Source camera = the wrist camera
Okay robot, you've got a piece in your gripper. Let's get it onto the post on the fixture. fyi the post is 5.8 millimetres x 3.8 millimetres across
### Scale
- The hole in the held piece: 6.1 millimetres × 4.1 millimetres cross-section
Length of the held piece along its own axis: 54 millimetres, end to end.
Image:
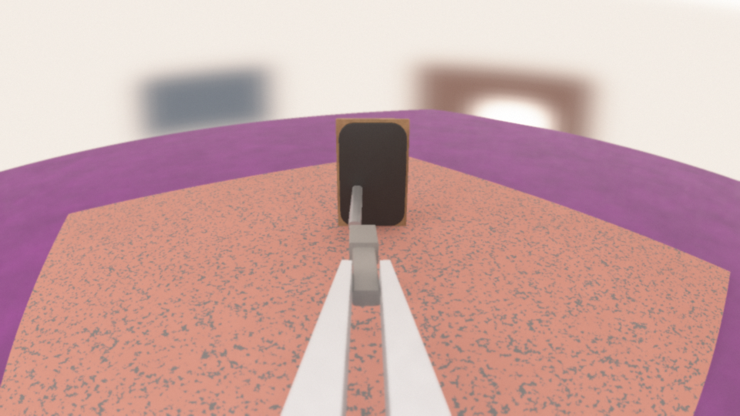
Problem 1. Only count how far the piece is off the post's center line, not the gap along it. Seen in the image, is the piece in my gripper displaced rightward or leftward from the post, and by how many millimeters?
Rightward, 4 mm
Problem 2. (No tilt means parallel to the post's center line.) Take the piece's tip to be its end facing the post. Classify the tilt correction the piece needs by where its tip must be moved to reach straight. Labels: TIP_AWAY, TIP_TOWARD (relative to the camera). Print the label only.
TIP_TOWARD
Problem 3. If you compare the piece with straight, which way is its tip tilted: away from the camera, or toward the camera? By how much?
Away from the camera, 5 degrees
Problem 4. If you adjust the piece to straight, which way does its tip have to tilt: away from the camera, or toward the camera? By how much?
Toward the camera, 5 degrees
